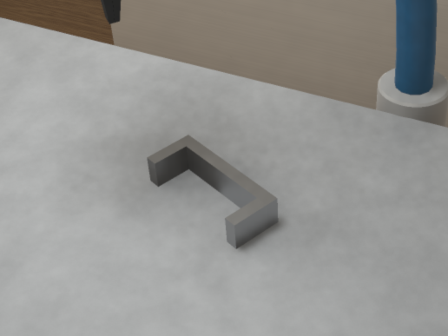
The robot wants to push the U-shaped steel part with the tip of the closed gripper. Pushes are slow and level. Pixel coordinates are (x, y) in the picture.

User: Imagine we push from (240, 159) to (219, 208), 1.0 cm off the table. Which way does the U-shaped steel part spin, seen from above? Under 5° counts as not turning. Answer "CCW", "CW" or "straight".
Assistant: CW
